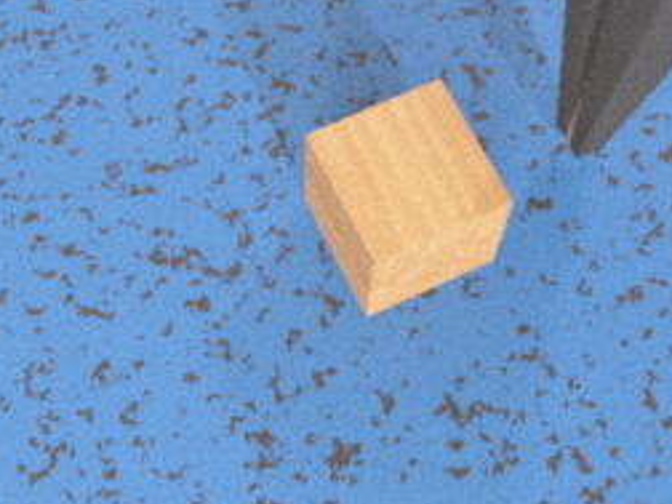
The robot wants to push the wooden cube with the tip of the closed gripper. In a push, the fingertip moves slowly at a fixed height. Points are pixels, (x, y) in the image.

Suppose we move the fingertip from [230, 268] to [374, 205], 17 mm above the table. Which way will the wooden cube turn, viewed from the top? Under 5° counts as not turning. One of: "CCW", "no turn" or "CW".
no turn
